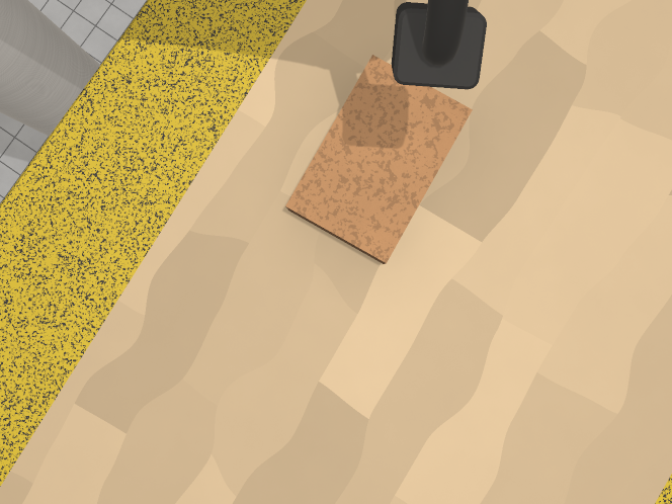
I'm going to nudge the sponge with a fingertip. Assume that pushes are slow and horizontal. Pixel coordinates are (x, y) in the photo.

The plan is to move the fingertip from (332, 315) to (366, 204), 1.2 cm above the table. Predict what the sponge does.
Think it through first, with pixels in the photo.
In the photo, it goes mostly up.
The center of mass is at (378, 161).
The push's line passes through the center of mass.
Pushing up, through the center of mass, slides it with almost no turn.
Answer: It slides along with almost no turn.
